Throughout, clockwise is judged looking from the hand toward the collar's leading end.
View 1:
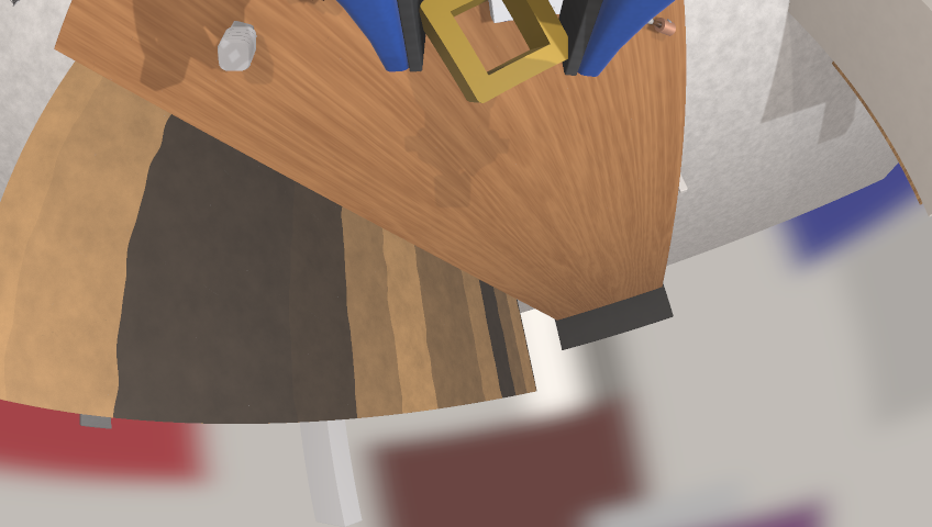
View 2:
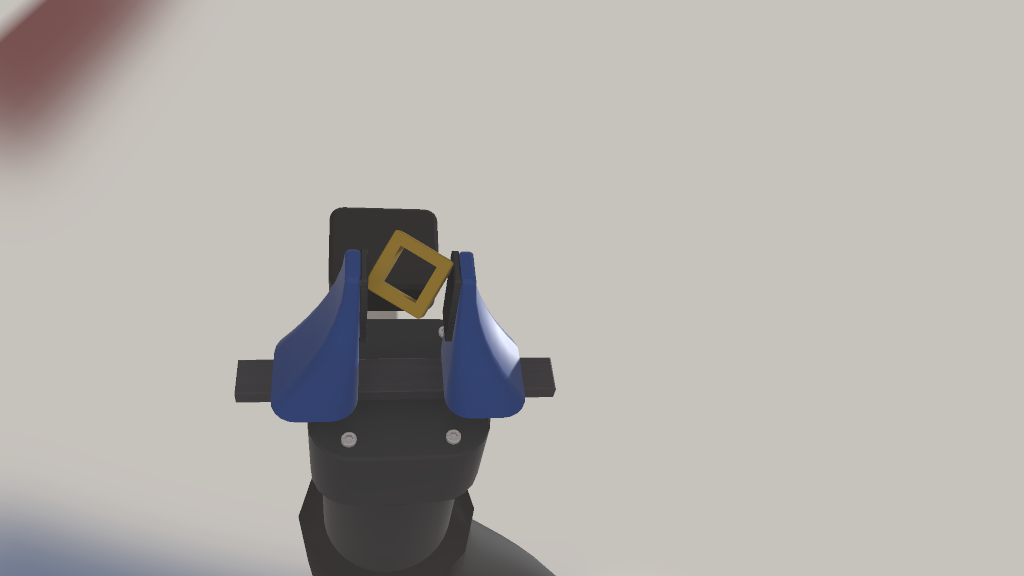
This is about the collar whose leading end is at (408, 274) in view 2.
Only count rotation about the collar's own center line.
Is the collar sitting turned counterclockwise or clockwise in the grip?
counterclockwise

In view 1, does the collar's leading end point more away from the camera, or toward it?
away
